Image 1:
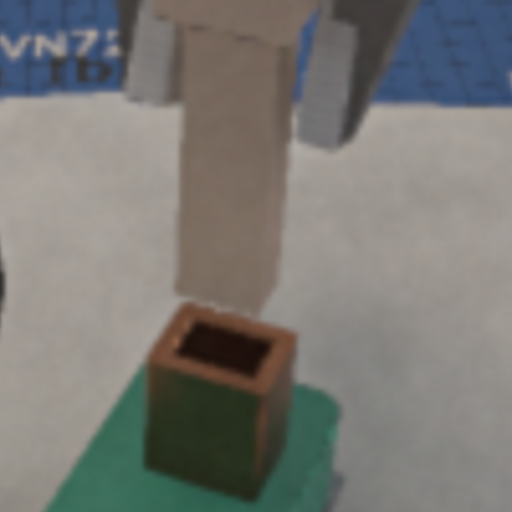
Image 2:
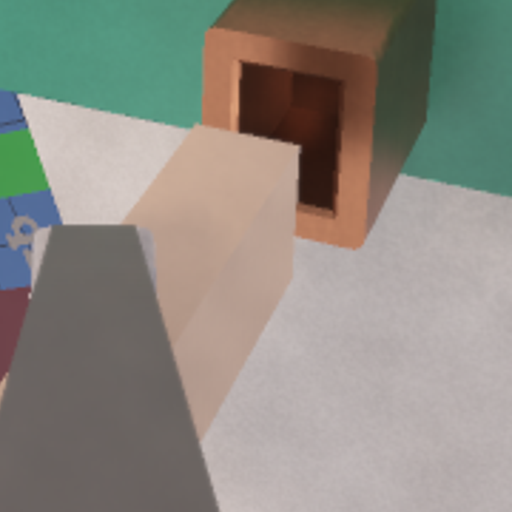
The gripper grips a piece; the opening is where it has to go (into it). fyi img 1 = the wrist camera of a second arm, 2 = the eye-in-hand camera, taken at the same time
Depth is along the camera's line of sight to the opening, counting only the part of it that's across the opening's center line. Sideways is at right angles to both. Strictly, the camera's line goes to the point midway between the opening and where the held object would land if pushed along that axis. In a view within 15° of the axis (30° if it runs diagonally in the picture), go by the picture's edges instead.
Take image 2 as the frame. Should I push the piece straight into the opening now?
Yes. It's lined up and straight, so slide it straight in.
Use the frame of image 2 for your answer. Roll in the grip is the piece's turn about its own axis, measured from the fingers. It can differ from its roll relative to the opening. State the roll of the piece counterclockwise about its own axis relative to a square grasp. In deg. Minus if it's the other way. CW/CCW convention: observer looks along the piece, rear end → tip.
0
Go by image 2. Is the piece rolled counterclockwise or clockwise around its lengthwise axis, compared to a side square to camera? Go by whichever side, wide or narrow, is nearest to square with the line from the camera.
counterclockwise
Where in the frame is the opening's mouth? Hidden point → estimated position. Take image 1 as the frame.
(223, 345)
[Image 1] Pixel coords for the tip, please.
(226, 288)
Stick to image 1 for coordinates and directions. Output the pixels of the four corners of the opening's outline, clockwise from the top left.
(194, 316), (273, 339), (253, 376), (171, 352)
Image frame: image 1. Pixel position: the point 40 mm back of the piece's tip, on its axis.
(240, 69)
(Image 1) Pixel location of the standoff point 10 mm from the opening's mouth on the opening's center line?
(226, 298)
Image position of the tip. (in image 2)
(244, 201)
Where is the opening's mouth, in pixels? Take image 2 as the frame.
(284, 139)
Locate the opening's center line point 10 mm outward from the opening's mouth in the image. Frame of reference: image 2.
(251, 191)
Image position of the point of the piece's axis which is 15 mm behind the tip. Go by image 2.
(185, 292)
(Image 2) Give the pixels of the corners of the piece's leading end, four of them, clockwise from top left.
(195, 123), (299, 145), (292, 278), (192, 254)
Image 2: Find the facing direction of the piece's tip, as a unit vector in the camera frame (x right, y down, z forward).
[0.40, -0.37, 0.84]
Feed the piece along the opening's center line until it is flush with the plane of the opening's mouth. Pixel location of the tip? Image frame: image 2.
(284, 139)
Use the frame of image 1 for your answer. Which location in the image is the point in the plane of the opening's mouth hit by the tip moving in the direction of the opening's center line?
(223, 345)
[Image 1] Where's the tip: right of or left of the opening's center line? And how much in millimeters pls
0.0 mm
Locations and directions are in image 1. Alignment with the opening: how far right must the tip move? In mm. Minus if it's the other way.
0.0
